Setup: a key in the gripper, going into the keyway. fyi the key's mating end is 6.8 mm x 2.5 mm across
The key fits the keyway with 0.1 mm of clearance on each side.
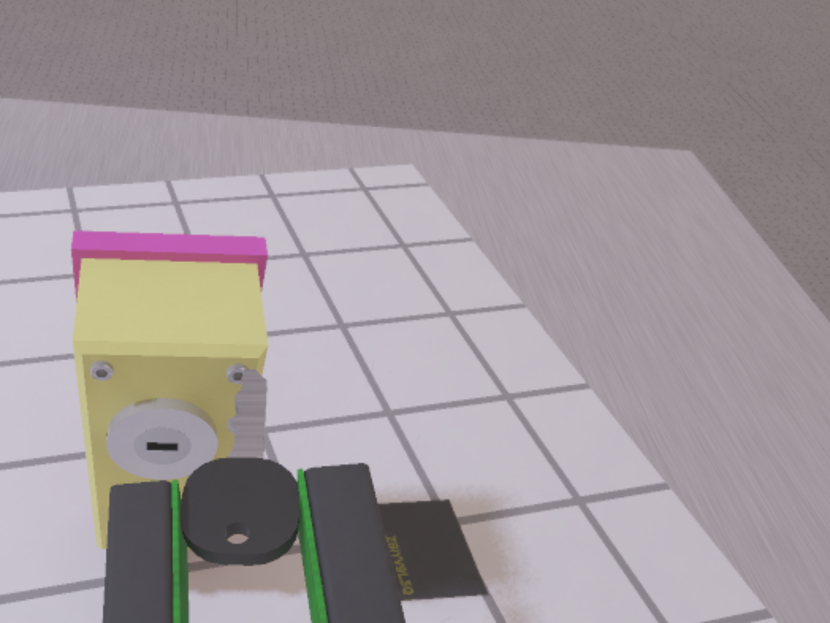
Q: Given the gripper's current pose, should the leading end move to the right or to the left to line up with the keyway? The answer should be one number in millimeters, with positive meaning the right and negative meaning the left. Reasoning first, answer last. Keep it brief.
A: Leading end at [250, 374], keyway at [162, 446]
Gap along the axis ≈ 0.3 mm
Pushed straight in, it lands at [250, 373]
Its miss has a component of 90.9 px to the right
Scale that way ≈ 4.8 px/mm
Offset = 90.9 / 4.8 = 18.9 mm
Final answer: -18.9
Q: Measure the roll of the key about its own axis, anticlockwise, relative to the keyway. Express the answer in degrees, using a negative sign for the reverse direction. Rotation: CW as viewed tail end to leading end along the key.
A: 10
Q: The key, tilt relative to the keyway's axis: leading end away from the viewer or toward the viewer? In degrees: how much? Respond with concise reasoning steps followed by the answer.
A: If it were straight, the key would be seen about 45° from end-on
It's seen about 43° from end-on
Its tail end leans 45 - 43 = 2° toward the viewer, so its leading end points away from the viewer
Final answer: away, 2 degrees
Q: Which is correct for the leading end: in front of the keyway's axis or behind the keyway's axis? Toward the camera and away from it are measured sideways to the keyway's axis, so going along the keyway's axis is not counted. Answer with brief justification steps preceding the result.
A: Leading end at [250, 374], keyway at [162, 446]
Gap along the axis ≈ 0.3 mm
Pushed straight in, it lands at [250, 373]
Its miss has a component of 67.9 px toward the viewer
Scale that way ≈ 3.27 px/mm
Offset = 67.9 / 3.27 = 20.8 mm
Final answer: in front
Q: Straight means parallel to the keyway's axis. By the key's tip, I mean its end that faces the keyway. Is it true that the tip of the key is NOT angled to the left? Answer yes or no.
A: yes
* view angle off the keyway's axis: 50 degrees
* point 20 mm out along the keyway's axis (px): [162, 522]
